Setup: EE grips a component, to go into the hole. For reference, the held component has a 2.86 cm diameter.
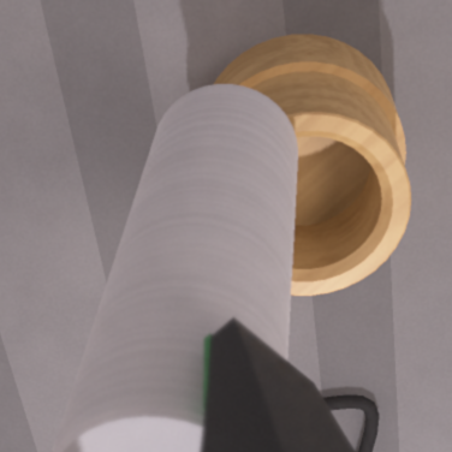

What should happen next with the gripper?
Swing the component's back end 4° to the right, pivoting on its tip. Move the component 16 mm to the right and 15 mm away from the viewer. Then push it straight in.
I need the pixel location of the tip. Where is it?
(225, 153)
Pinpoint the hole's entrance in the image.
(307, 210)
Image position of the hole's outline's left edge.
(233, 216)
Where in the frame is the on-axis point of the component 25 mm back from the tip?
(213, 214)
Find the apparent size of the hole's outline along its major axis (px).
151 px
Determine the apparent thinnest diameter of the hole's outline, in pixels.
132 px
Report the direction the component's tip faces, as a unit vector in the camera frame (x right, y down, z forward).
[0.13, -0.59, 0.80]
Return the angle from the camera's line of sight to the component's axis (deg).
25°
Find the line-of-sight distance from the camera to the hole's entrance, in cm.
21.3 cm
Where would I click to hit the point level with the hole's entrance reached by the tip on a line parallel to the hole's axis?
(225, 147)
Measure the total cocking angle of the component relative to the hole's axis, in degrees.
4°
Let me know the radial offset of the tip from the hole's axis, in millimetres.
22 mm
